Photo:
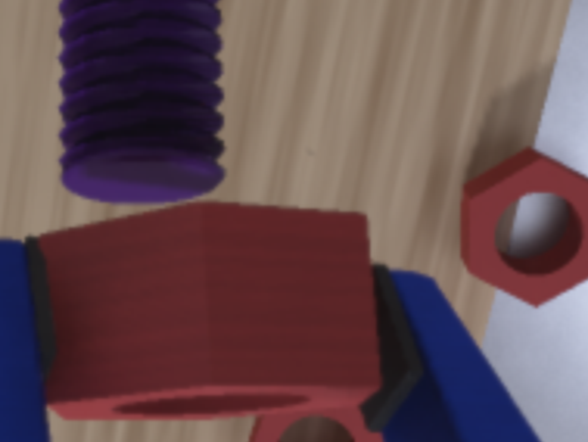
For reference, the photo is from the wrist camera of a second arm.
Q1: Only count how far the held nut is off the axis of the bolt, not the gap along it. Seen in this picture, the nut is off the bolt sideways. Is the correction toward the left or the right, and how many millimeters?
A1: Toward the left, 6.3 mm
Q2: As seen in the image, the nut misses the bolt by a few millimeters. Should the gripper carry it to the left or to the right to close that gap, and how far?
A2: To the left, 6.3 mm
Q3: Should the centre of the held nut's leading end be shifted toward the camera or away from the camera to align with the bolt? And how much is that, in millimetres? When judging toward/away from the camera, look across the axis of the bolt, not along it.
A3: Away, 14.3 mm
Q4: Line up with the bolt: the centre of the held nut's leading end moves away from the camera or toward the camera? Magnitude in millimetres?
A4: Away, 14.3 mm
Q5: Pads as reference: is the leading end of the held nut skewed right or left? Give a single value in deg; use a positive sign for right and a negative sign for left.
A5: -4
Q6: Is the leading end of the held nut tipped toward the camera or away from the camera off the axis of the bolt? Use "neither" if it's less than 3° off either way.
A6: neither
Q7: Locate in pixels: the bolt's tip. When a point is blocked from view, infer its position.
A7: x=142, y=184
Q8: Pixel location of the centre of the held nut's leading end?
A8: x=200, y=243
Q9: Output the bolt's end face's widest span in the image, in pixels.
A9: 154 px
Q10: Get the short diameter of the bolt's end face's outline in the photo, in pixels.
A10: 43 px
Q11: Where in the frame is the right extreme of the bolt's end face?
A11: x=219, y=182
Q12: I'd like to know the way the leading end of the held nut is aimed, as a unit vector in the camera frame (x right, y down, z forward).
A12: [-0.04, -0.99, 0.15]
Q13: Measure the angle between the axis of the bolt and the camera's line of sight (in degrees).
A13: 74°
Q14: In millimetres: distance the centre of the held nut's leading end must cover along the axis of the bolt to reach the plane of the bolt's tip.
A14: 10.8 mm
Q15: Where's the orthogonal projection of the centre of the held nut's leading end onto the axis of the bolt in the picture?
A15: x=143, y=273
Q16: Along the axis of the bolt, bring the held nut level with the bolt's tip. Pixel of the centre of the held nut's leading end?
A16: x=198, y=144
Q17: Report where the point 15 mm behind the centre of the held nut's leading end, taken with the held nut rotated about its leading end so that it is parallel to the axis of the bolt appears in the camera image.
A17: x=203, y=385
